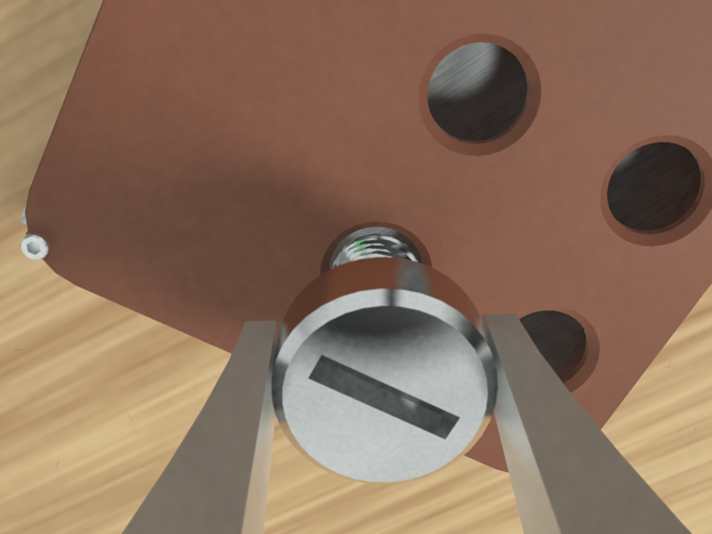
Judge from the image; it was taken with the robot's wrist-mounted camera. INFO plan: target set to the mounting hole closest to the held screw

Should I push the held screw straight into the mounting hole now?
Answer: Yes. It's lined up and straight, so slide it straight in.
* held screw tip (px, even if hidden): (375, 274)
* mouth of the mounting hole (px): (376, 274)
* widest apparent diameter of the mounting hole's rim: 94 px
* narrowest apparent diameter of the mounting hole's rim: 85 px
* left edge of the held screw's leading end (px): (334, 277)
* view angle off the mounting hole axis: 24 degrees
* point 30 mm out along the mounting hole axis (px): (381, 339)
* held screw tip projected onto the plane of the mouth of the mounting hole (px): (375, 273)
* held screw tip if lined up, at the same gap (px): (376, 274)
